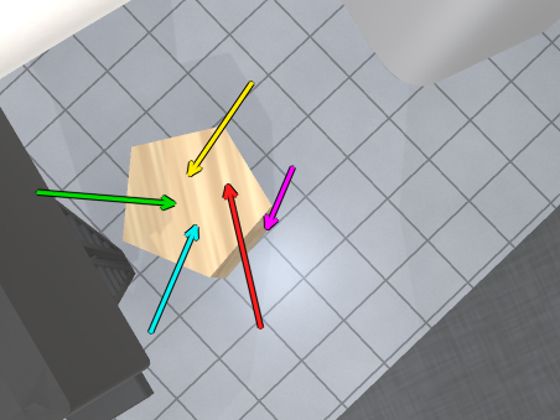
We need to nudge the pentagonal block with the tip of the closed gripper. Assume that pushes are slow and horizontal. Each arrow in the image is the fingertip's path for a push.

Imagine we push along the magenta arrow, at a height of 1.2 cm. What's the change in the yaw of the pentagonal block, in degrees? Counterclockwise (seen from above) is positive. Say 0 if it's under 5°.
-16

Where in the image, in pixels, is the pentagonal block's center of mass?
(202, 208)

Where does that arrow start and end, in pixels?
From (292, 167) to (267, 227)
